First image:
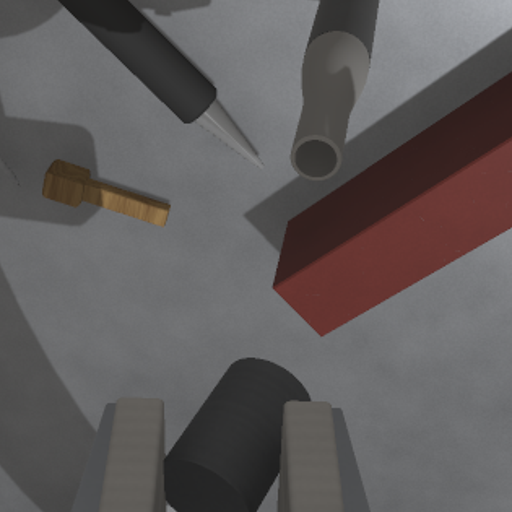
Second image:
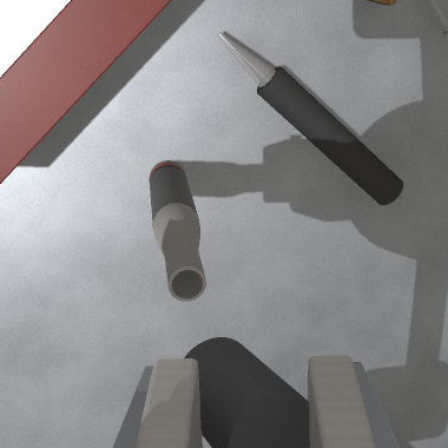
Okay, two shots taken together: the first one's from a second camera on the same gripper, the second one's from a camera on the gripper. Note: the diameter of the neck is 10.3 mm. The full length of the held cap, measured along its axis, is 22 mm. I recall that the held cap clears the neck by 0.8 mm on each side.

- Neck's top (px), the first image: [315, 158]
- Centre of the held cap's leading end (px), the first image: [269, 393]
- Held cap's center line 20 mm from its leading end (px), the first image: [208, 488]
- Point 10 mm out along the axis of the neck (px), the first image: [310, 184]
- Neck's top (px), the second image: [187, 284]
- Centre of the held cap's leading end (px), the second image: [213, 377]
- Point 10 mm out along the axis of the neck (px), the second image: [190, 301]
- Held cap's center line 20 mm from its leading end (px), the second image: [267, 434]
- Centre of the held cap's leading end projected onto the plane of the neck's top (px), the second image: [187, 251]
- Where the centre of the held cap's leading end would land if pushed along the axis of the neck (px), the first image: [310, 199]
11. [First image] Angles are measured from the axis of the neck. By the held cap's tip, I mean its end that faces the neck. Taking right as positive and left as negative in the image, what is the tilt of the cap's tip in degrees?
16°
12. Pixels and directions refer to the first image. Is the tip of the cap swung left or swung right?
It's swung right.
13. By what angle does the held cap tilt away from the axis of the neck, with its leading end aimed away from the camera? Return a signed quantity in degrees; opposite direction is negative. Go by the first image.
-7
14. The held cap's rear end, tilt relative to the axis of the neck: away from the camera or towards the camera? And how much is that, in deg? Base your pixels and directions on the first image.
Away, 7 degrees
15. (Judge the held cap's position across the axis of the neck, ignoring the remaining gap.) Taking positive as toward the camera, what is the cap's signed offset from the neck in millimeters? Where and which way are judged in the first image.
-9.4 mm
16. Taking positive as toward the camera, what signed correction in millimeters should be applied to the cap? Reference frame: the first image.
+9.4 mm
